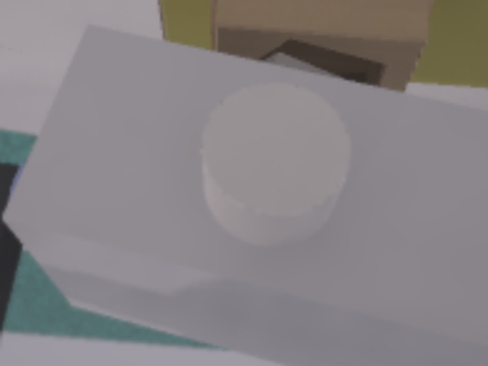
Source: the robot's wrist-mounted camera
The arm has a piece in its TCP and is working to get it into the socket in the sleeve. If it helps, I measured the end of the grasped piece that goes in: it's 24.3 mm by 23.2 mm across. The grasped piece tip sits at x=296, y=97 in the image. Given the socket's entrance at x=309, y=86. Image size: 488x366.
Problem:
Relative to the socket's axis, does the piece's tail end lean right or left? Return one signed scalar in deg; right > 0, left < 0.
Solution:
-9

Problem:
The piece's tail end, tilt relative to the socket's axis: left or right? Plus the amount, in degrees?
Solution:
left, 9 degrees

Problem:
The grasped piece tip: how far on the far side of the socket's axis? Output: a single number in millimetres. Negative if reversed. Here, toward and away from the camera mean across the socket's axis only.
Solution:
0.4

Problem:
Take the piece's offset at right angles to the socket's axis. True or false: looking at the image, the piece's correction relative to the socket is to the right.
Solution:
True

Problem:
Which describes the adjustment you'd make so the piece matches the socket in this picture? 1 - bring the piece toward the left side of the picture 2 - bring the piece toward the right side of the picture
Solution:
2

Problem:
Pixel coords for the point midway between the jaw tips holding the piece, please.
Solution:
x=248, y=199

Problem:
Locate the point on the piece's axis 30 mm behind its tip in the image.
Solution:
x=253, y=273

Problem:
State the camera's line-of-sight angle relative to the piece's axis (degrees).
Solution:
58 degrees

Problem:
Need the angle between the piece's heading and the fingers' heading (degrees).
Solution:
9 degrees

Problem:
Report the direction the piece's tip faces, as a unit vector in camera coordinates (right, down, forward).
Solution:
[0.26, -0.85, 0.45]

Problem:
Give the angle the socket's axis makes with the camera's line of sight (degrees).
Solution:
58 degrees

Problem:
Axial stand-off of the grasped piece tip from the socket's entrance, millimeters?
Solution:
2.1 mm
